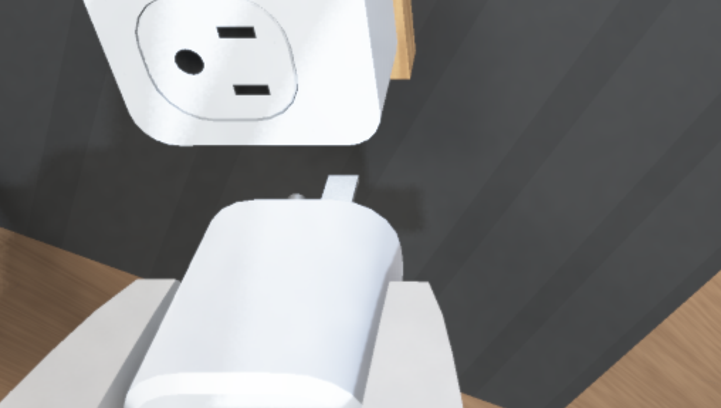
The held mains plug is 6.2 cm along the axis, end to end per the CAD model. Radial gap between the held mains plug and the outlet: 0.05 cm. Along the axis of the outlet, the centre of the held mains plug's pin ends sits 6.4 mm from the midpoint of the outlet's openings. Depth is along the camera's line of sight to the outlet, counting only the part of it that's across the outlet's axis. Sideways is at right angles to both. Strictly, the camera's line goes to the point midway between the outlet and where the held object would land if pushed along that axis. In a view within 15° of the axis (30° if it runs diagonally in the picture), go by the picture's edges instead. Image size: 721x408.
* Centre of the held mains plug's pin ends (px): [325, 201]
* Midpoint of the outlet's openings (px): [218, 62]
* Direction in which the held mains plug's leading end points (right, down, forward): [0.01, -0.64, 0.76]
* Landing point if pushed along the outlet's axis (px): [330, 183]
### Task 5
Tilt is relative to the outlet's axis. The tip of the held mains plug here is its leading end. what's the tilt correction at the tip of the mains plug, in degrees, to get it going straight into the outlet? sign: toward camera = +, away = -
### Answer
+2°
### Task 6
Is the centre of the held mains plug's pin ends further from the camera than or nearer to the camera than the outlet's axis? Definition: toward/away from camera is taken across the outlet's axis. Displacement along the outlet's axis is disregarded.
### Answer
Further
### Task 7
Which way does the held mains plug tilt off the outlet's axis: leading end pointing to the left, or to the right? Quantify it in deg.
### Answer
1° right
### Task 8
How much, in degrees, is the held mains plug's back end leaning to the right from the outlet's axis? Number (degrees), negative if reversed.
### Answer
-1
